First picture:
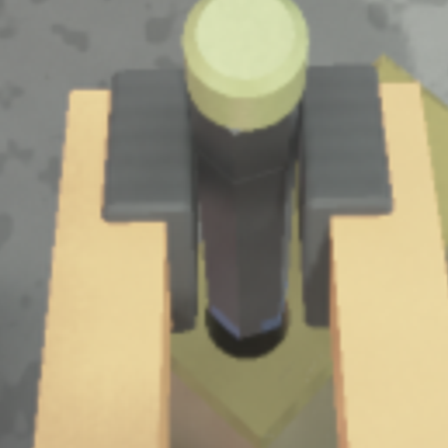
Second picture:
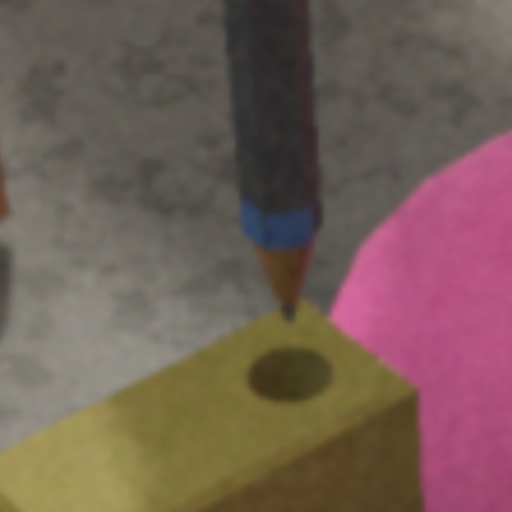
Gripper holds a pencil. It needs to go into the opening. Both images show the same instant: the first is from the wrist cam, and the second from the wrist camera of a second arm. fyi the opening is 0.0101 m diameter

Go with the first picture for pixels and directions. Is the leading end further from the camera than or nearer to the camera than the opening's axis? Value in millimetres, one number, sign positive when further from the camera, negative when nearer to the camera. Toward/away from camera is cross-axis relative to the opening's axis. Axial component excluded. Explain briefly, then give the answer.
The first picture: leading end at (248, 326), opening at (247, 317)
The second picture: leading end at (289, 321), opening at (290, 374)
Let g be the gap along the axis, d the offset away from the first picture's camera, and s the offset to the right in the first picture
s ≈ 0.1 mm
In the first picture it looks -1.0 mm out along the axis: 0.27 g + 0.96 d = -1.0
In the second picture it looks 6.0 mm out along the axis: 0.77 g - 0.62 d + 0.13 s = 6.0
Solving: g = 5.7 mm, d = -2.6 mm
Answer: -2.6

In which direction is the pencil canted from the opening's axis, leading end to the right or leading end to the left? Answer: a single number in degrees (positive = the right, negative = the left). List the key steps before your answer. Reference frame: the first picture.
Leading end at (248, 326)
50 mm back along its center line: (247, 193)
If it were straight, that would be at (245, 174)
The difference has a component of 1.5 px to the right
At about 11.11 px/mm, that's 1.5 / 11.11 = 0.1 mm
Its top leans asin(0.1 / 50) = 0° that way
Answer: 0

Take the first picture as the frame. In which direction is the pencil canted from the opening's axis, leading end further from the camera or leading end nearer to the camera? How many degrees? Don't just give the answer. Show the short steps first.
If it were straight, the pencil would be seen about 16° from end-on
It's seen about 13° from end-on
Its top leans 16 - 13 = 3° nearer to the camera, so its leading end points further from the camera
Answer: Further, 3°
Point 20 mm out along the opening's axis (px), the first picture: (246, 266)
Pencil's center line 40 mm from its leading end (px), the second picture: (266, 5)
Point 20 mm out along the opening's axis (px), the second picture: (278, 231)
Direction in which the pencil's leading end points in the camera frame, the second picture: [0.04, 0.74, 0.67]
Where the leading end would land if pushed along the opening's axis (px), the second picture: (292, 359)
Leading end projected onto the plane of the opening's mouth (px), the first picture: (249, 339)
